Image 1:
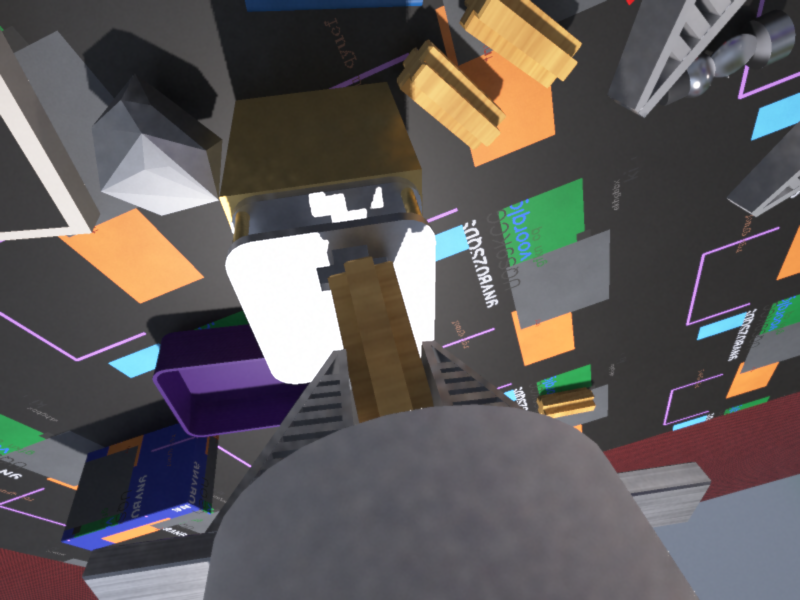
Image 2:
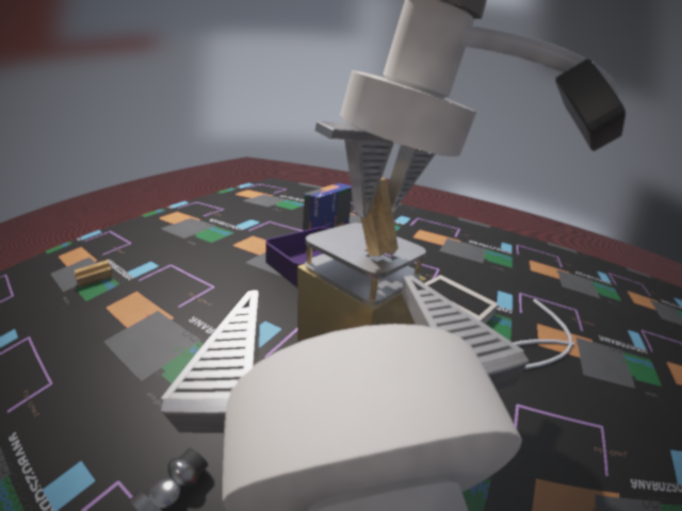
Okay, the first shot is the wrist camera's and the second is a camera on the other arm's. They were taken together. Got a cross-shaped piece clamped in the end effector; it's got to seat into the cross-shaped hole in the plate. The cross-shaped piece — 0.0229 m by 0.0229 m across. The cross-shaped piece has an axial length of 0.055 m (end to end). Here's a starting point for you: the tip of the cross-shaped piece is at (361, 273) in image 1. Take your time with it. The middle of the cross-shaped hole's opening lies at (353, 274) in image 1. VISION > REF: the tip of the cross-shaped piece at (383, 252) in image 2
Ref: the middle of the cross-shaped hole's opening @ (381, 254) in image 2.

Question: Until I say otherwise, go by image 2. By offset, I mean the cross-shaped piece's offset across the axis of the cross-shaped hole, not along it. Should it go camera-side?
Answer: No.

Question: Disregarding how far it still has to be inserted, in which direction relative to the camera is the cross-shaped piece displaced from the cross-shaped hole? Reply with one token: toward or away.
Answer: toward

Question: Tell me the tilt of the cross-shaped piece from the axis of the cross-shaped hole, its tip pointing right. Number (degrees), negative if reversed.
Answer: 18

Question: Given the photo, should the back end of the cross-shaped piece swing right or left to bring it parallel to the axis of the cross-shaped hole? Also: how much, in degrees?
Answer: Right, 18 degrees

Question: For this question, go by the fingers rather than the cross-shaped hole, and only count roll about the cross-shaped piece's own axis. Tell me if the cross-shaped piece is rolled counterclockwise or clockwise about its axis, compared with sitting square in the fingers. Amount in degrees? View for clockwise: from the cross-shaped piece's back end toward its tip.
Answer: Counterclockwise, 8 degrees

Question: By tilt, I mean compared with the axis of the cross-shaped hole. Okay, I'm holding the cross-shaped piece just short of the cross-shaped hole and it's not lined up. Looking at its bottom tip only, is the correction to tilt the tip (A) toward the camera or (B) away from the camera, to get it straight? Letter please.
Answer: B

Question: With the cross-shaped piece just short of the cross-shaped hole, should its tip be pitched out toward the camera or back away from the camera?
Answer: Back away from the camera

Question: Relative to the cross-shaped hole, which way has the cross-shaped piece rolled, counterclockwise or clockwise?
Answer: Counterclockwise

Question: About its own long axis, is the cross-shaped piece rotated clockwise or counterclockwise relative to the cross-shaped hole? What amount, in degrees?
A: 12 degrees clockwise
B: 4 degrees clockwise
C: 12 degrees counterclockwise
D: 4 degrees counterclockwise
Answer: D
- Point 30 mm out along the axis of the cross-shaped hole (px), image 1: (363, 338)
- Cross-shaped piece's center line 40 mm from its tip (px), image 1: (388, 381)
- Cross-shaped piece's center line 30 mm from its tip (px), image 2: (375, 213)
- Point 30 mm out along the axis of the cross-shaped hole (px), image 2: (386, 217)
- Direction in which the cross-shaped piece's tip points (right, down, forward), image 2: [0.21, 0.95, 0.25]
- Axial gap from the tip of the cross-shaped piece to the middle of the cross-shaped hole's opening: 3.6 mm
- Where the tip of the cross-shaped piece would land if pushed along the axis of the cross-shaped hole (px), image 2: (382, 256)
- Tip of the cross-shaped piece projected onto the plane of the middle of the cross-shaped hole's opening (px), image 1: (360, 266)
